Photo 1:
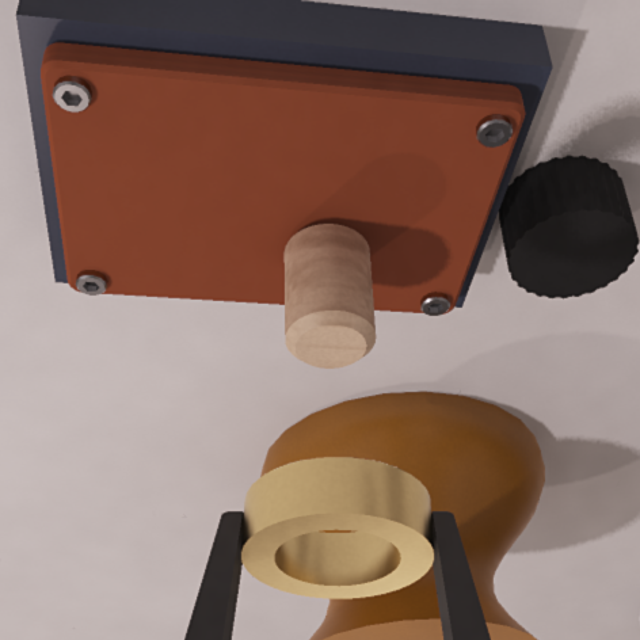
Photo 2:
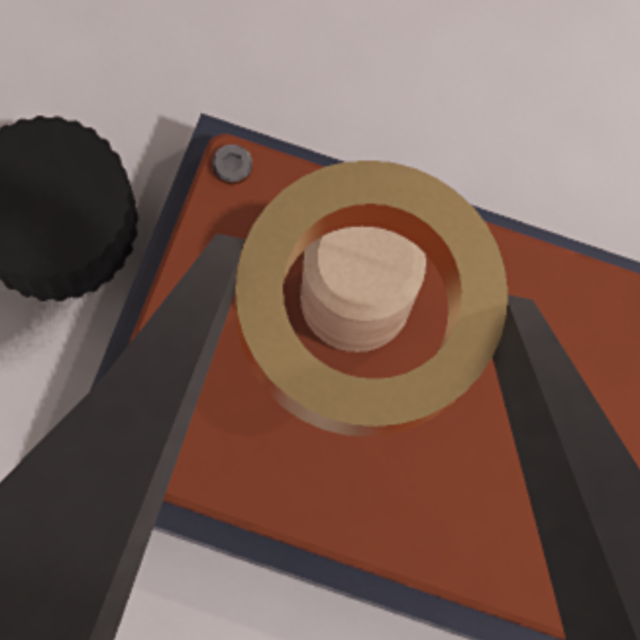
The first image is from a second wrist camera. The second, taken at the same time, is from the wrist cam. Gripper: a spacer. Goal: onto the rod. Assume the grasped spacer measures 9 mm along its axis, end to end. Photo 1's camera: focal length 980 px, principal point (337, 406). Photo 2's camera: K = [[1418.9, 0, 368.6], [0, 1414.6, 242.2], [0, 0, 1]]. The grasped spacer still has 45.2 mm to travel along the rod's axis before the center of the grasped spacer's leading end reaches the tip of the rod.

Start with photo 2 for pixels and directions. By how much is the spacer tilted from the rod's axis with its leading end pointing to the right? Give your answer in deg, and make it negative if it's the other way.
-2
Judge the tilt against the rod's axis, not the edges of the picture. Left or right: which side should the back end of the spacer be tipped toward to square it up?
Left
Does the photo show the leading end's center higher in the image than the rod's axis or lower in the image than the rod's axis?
Lower
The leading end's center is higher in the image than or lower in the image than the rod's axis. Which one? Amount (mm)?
Lower, 18 mm
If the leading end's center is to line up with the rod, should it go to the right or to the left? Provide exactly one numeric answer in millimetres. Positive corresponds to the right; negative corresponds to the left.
3
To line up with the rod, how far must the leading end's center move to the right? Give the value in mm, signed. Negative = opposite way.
3
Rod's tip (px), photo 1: (330, 347)
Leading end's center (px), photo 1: (337, 504)
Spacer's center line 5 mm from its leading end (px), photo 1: (337, 533)
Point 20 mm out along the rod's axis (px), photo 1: (334, 432)
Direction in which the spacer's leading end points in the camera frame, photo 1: [0.00, -0.82, 0.57]
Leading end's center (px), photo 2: (364, 308)
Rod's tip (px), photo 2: (365, 257)
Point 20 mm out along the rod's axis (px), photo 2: (375, 218)
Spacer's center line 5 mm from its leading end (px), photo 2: (368, 298)
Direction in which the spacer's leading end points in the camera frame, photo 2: [-0.10, 0.25, 0.96]
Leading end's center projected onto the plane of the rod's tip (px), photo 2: (344, 380)
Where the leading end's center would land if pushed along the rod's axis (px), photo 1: (328, 285)
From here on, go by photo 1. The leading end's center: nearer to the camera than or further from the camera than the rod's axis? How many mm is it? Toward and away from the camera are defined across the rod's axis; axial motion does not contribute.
Nearer, 19 mm
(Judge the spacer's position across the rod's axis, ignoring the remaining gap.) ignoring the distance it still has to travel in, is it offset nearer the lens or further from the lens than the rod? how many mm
nearer the lens, 19 mm
